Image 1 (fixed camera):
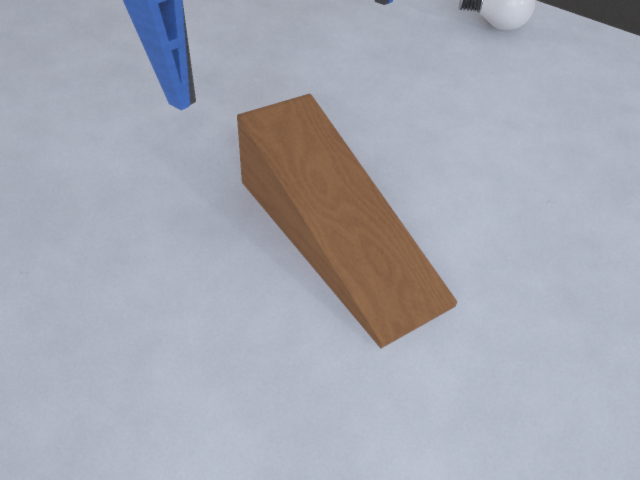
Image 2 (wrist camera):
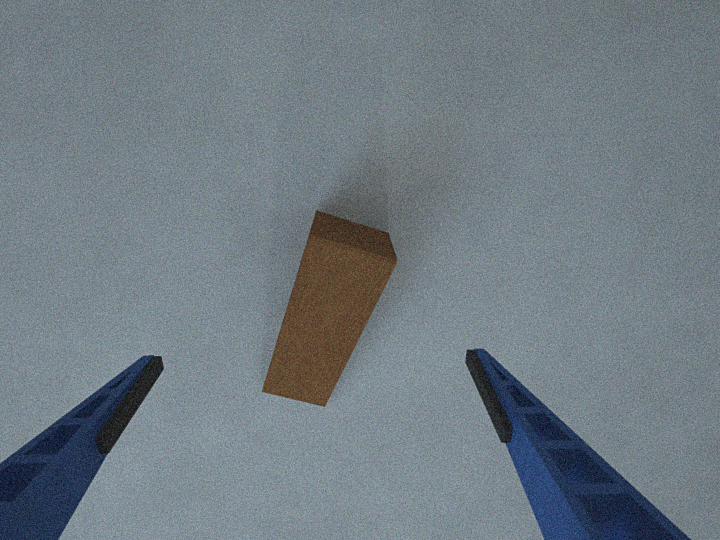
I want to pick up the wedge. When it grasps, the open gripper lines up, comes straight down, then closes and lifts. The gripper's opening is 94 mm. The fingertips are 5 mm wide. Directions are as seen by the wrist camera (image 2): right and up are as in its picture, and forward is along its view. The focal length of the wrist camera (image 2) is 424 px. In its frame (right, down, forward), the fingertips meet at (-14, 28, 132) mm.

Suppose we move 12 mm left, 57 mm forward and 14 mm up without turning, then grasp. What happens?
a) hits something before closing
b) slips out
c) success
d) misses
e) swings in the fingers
c
